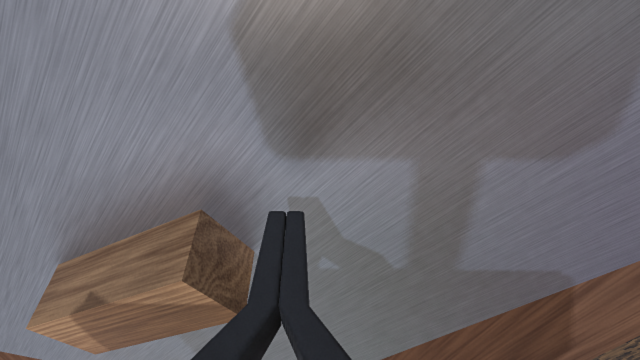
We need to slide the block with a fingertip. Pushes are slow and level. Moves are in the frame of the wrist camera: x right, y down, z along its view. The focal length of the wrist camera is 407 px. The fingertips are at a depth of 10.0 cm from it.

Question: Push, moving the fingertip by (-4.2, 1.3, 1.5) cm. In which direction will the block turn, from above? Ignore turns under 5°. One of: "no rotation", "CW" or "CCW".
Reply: CCW

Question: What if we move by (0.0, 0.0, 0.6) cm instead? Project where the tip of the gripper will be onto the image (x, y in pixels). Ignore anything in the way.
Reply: (289, 223)
